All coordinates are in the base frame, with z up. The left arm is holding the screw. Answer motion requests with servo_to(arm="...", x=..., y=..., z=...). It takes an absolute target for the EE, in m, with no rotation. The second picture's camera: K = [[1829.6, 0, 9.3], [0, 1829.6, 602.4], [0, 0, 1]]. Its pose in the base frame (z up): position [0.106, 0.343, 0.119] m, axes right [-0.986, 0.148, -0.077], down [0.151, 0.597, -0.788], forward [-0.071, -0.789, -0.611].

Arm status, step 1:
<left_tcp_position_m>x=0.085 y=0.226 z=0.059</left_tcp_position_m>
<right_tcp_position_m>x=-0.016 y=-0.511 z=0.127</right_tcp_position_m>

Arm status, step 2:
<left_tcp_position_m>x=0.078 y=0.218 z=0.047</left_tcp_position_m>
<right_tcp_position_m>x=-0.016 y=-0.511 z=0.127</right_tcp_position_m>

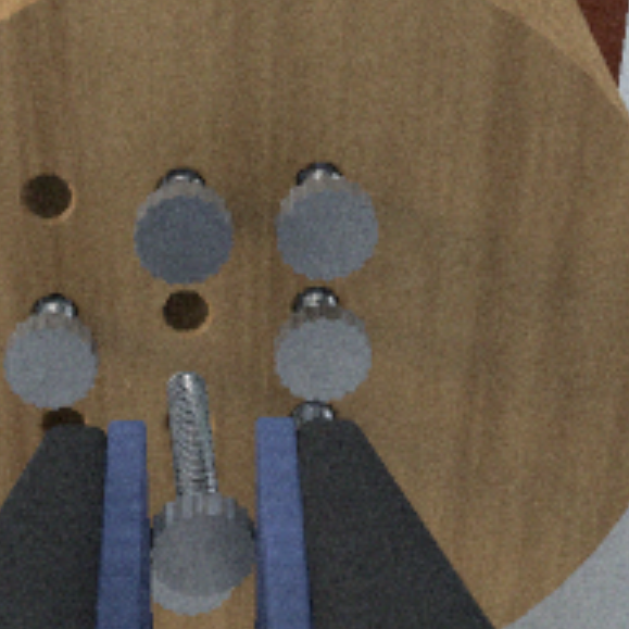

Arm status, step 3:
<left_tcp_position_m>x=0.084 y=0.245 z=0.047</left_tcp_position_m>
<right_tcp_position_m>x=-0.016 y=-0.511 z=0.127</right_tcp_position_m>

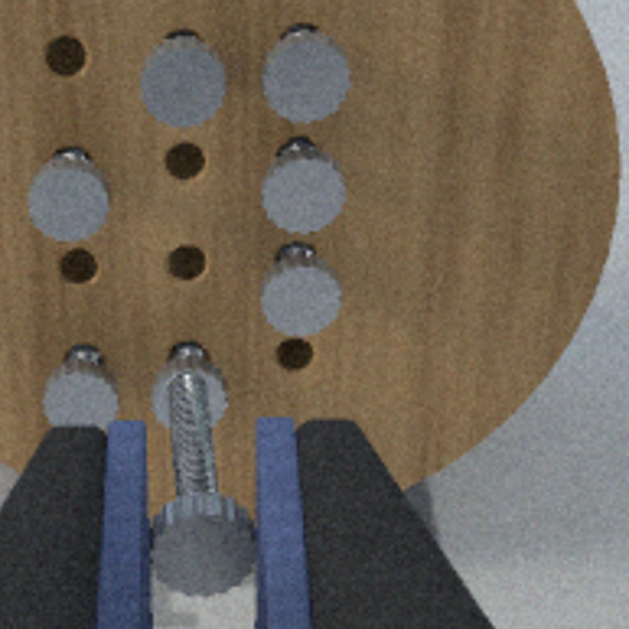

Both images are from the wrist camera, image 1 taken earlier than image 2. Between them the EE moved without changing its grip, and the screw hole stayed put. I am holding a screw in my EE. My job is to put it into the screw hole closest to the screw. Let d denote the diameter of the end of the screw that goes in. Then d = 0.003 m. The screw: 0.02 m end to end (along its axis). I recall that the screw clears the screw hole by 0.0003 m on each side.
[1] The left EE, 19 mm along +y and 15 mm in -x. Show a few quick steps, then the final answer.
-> Now at x=0.084 y=0.245 z=0.047
Move by x=-0.015 y=0.019 z=0.000
x: 0.084 - 0.015 = 0.069
y: 0.245 + 0.019 = 0.264
z: 0.047 + 0.000 = 0.047
Final answer: servo_to(arm="left", x=0.069, y=0.264, z=0.047)
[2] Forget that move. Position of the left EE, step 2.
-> x=0.078 y=0.218 z=0.047
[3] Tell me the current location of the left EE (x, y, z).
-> x=0.084 y=0.245 z=0.047
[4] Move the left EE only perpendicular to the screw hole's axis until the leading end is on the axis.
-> servo_to(arm="left", x=0.084, y=0.245, z=0.048)
